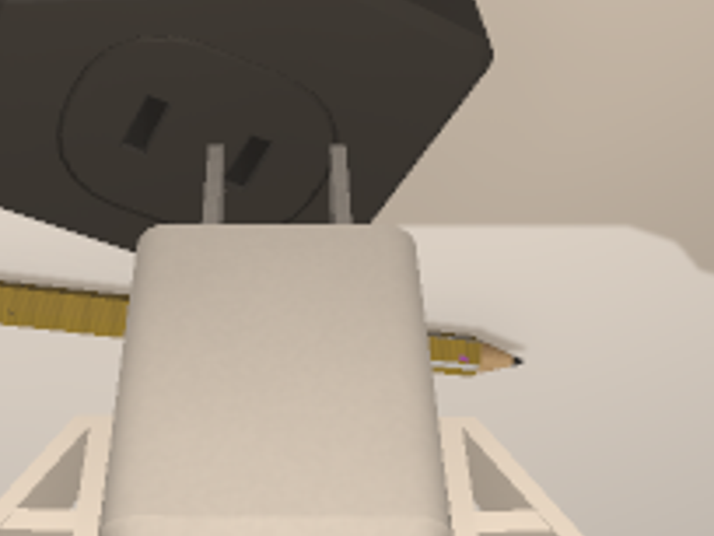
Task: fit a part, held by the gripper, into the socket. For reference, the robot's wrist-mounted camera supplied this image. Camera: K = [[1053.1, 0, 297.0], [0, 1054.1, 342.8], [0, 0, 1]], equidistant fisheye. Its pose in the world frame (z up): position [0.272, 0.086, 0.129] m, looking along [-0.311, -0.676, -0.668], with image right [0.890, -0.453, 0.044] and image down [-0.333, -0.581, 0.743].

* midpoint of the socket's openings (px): x=197, y=144
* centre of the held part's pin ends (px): x=277, y=167
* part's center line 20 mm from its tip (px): x=276, y=300
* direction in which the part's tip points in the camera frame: [-0.01, -0.73, 0.68]
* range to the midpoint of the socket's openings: 12.0 cm
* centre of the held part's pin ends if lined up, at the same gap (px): x=195, y=187
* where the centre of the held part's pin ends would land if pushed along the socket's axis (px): x=275, y=124
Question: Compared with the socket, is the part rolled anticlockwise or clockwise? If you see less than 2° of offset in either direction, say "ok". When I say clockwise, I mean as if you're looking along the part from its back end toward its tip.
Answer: anticlockwise
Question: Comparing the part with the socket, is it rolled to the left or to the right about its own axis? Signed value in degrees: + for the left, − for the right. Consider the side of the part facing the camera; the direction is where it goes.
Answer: +27
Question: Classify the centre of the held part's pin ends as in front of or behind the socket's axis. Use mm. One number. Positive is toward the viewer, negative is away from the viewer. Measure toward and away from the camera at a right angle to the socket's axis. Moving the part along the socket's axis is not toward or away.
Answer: +2.8
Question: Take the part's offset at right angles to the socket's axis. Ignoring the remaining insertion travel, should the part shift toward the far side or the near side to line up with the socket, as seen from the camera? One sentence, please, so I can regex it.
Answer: It should shift toward the far side.
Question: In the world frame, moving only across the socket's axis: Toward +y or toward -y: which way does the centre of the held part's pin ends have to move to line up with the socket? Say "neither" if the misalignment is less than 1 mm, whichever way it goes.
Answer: +y
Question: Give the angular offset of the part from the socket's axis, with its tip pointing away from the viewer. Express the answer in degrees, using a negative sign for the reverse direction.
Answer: +1
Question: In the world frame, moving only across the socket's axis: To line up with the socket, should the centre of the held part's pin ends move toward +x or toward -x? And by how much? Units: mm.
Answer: 9.0 mm -x
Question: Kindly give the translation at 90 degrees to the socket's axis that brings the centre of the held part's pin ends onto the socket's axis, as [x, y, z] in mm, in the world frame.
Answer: [-9.0, 1.8, 0.0]
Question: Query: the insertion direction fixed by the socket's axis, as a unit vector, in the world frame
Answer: [0.00, 0.00, -1.00]
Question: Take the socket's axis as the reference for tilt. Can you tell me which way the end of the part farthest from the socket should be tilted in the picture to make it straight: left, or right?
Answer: Right
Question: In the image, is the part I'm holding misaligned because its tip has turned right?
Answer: Yes
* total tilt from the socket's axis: 2°
